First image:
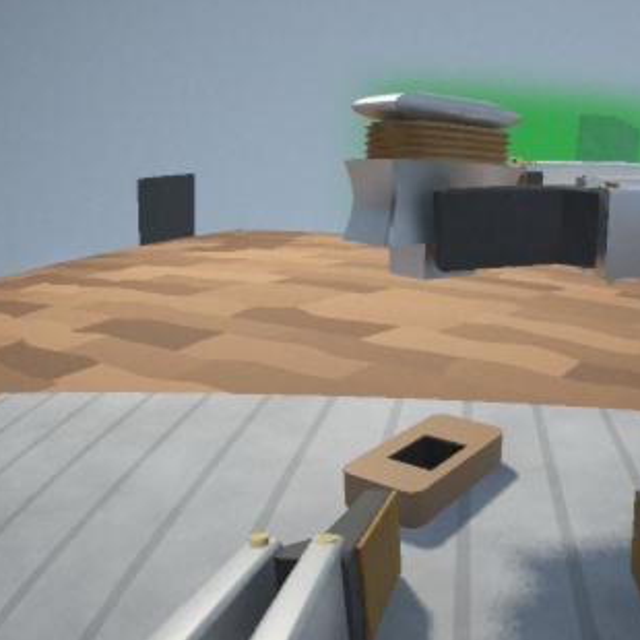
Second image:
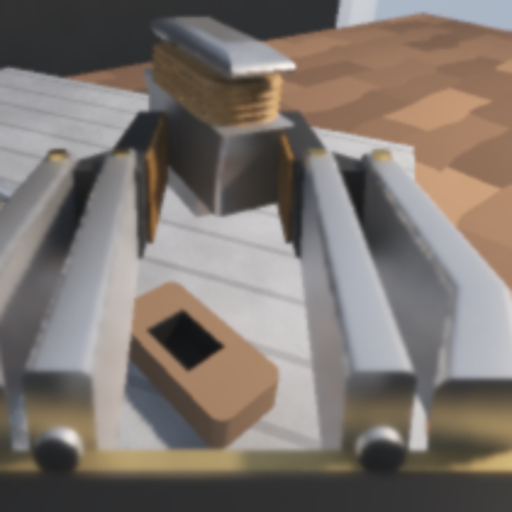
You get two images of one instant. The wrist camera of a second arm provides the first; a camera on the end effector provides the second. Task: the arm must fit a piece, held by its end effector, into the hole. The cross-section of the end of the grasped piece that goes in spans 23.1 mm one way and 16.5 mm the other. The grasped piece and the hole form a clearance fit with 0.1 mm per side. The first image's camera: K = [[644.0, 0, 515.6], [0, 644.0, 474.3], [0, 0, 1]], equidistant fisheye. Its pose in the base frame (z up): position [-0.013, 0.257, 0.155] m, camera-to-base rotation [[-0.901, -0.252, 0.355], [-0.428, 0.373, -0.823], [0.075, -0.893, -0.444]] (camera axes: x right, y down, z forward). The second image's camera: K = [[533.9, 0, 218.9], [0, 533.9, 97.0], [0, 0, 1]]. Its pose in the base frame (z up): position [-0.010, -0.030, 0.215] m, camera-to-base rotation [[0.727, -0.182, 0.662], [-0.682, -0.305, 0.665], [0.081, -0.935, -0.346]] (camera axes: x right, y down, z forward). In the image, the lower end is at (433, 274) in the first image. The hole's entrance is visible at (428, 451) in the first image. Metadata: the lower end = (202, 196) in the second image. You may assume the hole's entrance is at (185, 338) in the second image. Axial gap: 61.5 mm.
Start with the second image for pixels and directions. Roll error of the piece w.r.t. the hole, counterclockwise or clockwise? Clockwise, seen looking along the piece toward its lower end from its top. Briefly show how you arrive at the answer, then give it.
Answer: Across its lower end, its midline runs from (181, 200) to (222, 191)
Matched to the hole, that would run from (184, 203) to (219, 189)
So it's rolled about 14° clockwise
=> clockwise
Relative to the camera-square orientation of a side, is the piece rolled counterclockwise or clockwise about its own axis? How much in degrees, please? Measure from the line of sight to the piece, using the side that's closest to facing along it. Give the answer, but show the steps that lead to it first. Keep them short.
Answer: Across its lower end, its midline runs from (181, 200) to (222, 191)
Square to the camera, that would run from (179, 194) to (225, 197)
So it's rolled about 30° counterclockwise
=> counterclockwise, 30 degrees
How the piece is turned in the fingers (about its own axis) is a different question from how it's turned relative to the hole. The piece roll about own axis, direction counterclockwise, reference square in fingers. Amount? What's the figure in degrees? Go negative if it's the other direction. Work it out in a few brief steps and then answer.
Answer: Across its lower end, its midline runs from (181, 200) to (222, 191)
Square in the fingers, that would run from (179, 194) to (225, 197)
So it's rolled about 29° counterclockwise
=> 29
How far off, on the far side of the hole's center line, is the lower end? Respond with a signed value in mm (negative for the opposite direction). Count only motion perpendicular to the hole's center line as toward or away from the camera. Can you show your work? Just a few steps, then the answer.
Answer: The second image: lower end at (202, 196), hole at (185, 338)
The first image: lower end at (433, 274), hole at (428, 451)
Let g be the gap along the axis, d the offset away from the second image's camera, and s the offset to the right in the second image
s ≈ 2.2 mm
In the second image it looks 43.4 mm out along the axis: 0.71 g + 0.7 d - 0.01 s = 43.4
In the first image it looks 56.8 mm out along the axis: 0.91 g - 0.1 d + 0.4 s = 56.8
Solving: g = 61.4 mm, d = -0.3 mm
=> -0.3
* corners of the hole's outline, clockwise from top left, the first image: (389, 457), (425, 435), (465, 445), (430, 469)
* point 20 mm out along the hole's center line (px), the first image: (429, 397)
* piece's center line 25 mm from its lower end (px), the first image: (436, 196)
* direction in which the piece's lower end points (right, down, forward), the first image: [-0.07, 0.89, 0.44]
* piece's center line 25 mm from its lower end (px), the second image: (207, 127)
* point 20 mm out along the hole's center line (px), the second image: (188, 295)
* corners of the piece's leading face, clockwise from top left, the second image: (167, 184), (207, 176), (239, 208), (196, 218)
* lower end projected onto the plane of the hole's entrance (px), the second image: (190, 339)
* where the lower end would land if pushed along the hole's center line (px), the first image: (427, 448)
